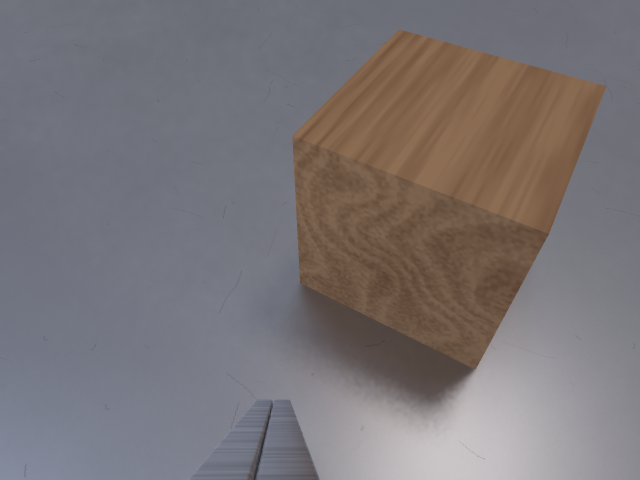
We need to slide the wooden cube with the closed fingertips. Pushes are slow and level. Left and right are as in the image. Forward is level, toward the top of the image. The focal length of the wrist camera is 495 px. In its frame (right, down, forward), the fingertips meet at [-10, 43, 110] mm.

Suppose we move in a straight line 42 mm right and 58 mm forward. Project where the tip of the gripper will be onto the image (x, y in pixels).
[426, 235]

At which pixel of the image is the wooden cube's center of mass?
[436, 195]

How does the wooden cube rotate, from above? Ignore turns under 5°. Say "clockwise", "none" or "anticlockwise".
none
